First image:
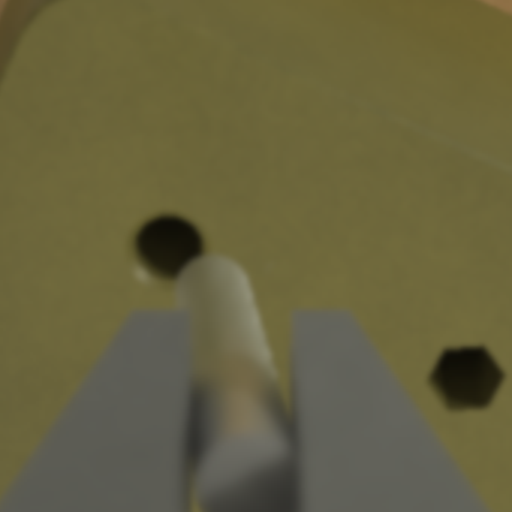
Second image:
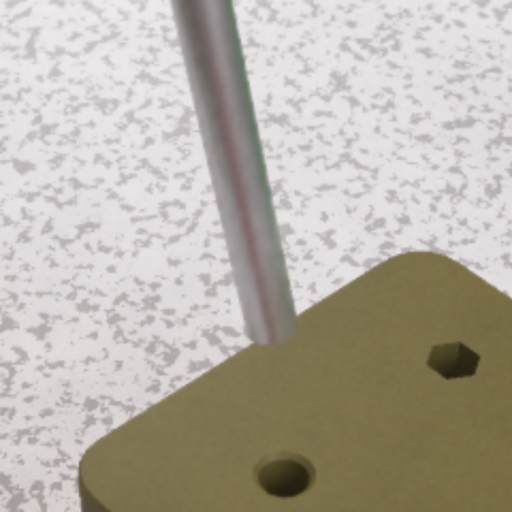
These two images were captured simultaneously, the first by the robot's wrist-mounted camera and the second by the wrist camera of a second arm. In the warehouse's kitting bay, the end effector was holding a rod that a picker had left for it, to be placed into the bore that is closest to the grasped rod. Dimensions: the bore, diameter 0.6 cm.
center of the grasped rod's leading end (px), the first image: [212, 291]
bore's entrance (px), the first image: [168, 250]
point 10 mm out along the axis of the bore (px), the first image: [165, 296]
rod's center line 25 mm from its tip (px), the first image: [222, 345]
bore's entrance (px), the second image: [284, 474]
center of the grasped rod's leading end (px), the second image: [272, 328]
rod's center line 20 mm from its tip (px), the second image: [237, 166]
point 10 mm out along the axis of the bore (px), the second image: [287, 413]
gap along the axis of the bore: 17.9 mm
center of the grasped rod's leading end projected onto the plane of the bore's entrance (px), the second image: [267, 442]
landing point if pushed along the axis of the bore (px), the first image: [214, 210]
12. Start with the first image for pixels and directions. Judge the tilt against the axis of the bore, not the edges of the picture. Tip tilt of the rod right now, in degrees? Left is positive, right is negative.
+2°
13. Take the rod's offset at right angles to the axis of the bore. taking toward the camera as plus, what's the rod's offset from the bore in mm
+3.9 mm
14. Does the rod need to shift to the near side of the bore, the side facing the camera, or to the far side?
far
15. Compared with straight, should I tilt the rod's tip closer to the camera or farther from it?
Closer to the camera.
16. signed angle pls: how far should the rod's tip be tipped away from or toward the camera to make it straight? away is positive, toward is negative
-14°
